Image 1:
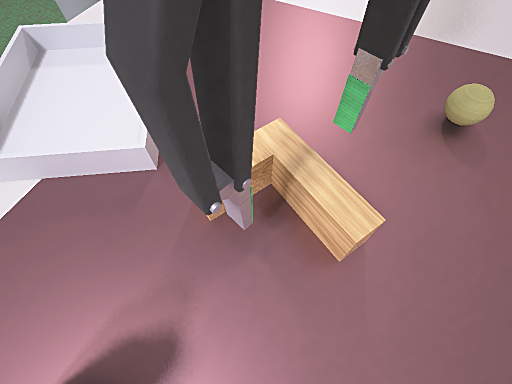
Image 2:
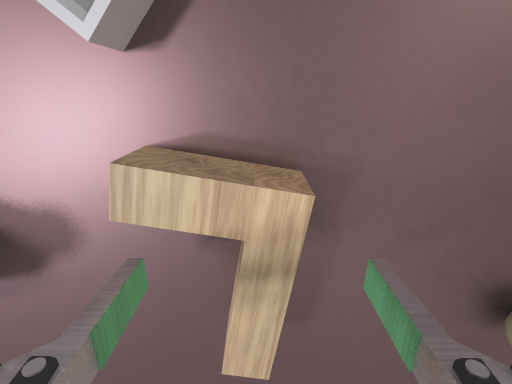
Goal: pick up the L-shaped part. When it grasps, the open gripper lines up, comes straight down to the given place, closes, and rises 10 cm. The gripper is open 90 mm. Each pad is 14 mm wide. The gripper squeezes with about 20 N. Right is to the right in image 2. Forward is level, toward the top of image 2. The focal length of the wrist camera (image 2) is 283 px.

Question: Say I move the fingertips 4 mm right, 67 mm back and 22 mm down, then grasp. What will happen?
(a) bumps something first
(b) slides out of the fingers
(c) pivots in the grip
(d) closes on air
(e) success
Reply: d
